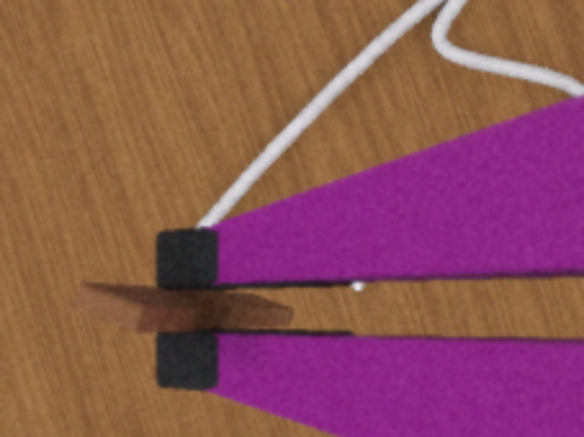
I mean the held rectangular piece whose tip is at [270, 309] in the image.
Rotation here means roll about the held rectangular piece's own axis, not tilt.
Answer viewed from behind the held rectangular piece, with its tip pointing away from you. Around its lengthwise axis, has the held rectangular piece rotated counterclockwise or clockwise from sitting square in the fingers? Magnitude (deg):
19° clockwise
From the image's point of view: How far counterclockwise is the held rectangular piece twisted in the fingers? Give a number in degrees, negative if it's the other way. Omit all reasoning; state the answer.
-19
